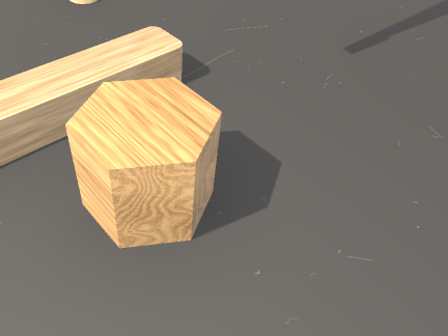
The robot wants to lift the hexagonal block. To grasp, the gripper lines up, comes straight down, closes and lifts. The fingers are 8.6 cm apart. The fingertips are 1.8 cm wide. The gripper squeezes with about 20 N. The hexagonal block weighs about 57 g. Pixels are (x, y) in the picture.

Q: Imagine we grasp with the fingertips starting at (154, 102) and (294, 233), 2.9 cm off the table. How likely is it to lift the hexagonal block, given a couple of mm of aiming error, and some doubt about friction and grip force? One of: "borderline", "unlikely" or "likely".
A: borderline
